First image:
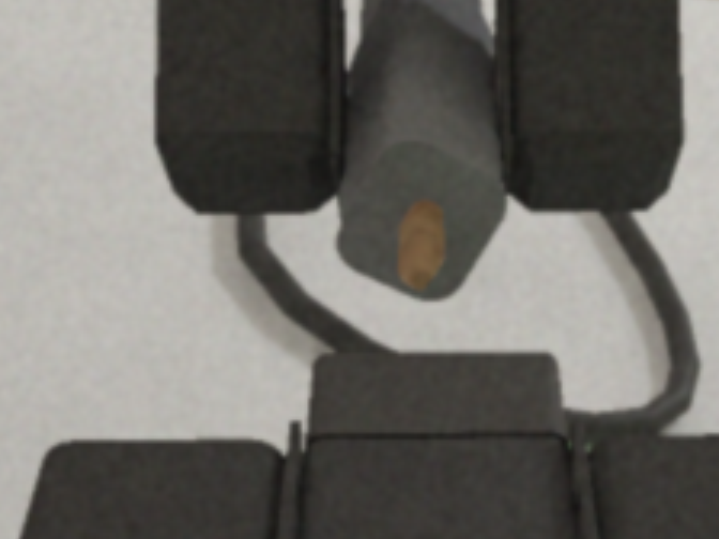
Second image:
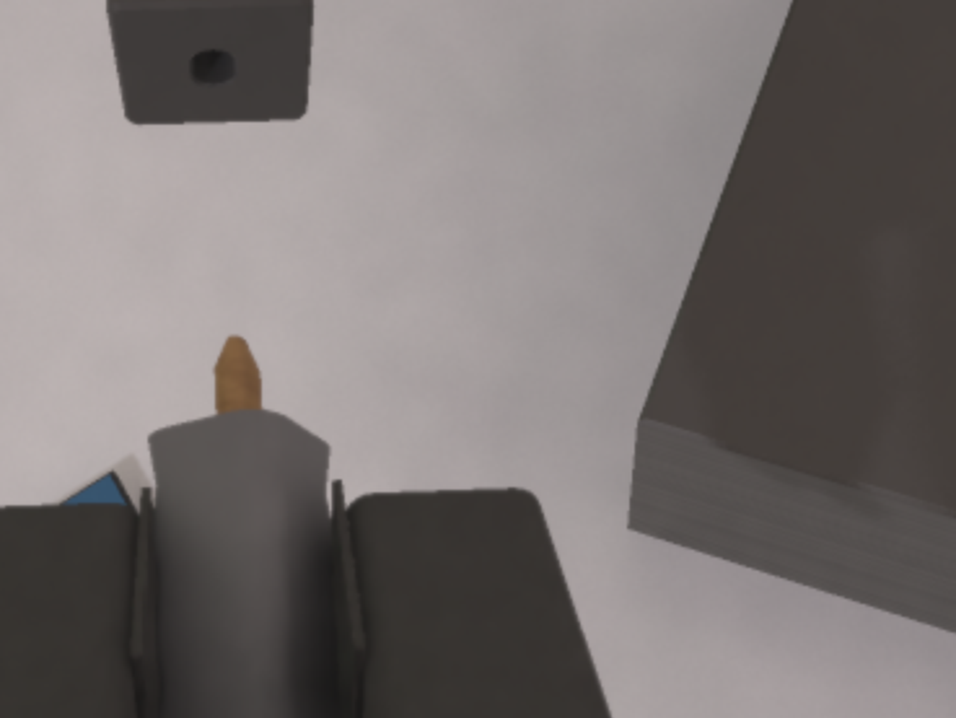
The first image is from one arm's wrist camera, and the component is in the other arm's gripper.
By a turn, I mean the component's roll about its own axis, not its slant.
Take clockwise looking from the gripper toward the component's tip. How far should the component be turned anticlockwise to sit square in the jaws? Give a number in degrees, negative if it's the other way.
-29
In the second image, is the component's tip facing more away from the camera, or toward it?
away
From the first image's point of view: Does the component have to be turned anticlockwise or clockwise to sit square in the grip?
anticlockwise
